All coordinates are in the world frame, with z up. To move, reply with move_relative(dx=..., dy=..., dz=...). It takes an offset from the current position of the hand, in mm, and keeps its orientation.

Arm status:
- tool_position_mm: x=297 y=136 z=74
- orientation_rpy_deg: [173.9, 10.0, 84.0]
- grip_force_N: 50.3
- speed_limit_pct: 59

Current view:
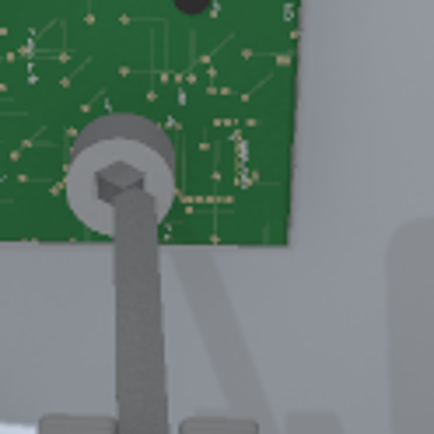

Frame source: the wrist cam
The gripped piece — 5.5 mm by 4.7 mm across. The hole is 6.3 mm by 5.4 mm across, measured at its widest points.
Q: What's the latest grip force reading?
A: 50.3 N

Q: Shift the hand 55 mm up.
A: move_relative(dx=0, dy=0, dz=55)
